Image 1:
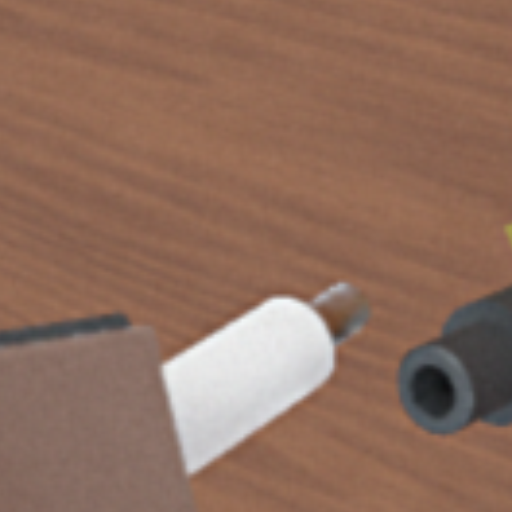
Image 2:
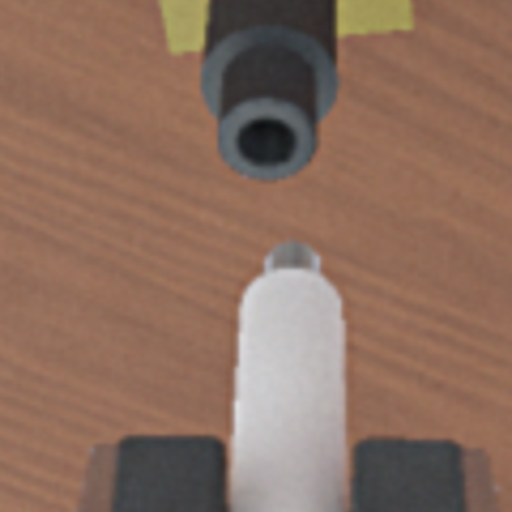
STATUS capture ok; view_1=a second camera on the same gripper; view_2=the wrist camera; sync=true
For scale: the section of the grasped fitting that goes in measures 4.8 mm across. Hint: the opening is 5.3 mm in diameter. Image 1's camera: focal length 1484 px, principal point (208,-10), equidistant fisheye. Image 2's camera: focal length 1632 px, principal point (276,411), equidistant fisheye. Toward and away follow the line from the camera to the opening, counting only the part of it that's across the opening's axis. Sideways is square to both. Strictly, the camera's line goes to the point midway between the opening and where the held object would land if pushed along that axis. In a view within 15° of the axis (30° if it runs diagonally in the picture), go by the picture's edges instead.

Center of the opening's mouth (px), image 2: (267,143)
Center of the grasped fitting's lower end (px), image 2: (292,262)
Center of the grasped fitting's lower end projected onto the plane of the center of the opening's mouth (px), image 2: (292,233)
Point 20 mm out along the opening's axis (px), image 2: (261,284)
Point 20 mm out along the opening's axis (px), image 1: (290,455)
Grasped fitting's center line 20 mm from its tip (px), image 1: (213,395)
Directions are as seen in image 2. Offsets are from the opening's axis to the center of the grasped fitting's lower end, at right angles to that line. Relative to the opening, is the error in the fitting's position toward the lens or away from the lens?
Away from the lens
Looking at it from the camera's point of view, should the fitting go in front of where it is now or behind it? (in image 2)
front
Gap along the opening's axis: 4.4 mm
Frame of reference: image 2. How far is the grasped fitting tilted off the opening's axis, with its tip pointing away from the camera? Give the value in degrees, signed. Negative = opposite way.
+10
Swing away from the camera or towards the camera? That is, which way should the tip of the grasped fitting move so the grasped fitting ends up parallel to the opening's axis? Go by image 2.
Towards
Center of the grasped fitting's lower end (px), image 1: (350,305)
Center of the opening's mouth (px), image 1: (431,391)
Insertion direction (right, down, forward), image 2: [0.02, -0.70, 0.71]
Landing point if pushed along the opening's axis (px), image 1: (380,294)
